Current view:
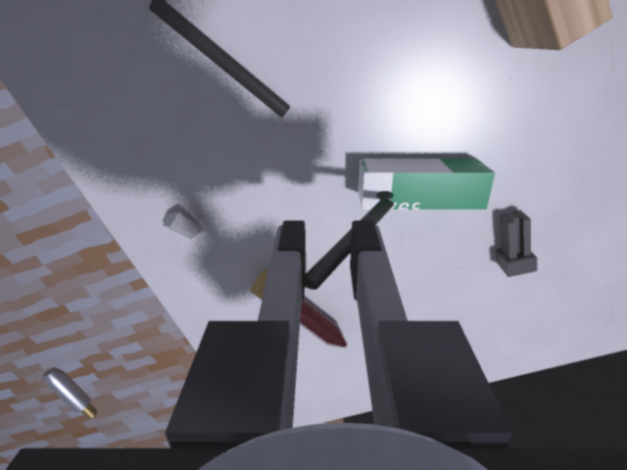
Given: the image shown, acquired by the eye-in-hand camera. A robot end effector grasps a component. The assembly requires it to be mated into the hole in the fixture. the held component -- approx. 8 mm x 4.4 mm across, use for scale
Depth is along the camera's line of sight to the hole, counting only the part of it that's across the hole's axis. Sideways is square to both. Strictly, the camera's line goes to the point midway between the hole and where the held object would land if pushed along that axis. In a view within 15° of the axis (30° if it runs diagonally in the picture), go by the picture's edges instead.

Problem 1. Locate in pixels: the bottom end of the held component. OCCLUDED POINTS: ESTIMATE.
(387, 202)
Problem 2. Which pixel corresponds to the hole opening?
(384, 195)
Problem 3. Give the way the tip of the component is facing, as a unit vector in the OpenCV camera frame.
[0.49, -0.44, 0.75]
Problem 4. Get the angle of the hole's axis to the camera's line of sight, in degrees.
24°
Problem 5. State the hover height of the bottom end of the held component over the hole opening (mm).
7 mm
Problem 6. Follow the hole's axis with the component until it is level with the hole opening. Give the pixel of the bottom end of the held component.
(384, 197)
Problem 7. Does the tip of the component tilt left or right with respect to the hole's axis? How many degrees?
Right, 27°
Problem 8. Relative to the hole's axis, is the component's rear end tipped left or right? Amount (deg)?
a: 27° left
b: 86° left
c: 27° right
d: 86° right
a
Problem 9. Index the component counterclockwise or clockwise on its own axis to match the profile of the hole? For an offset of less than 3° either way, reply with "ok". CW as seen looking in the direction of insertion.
ok
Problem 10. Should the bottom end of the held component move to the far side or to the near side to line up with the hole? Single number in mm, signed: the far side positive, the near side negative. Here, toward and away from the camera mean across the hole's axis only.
-1
